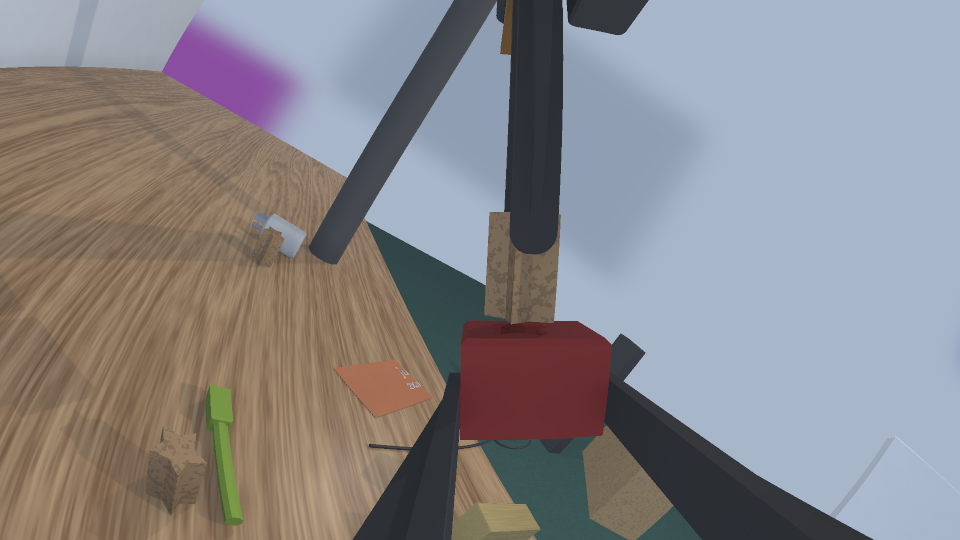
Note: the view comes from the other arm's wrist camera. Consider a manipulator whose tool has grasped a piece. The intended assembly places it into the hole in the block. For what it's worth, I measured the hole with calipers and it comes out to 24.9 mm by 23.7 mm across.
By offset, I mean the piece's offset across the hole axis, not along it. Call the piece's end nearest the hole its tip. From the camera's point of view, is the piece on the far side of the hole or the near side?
The far side
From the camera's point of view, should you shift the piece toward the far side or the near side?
The near side
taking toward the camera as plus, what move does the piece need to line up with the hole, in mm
+4 mm
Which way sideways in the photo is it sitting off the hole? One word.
right
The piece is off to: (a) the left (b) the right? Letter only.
b
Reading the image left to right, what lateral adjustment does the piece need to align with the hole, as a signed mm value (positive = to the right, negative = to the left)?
-2 mm
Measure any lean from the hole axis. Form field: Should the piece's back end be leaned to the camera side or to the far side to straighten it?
The back end should be leaned 2.9° to the far side.
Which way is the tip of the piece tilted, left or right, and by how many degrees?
Left, 2.0 degrees
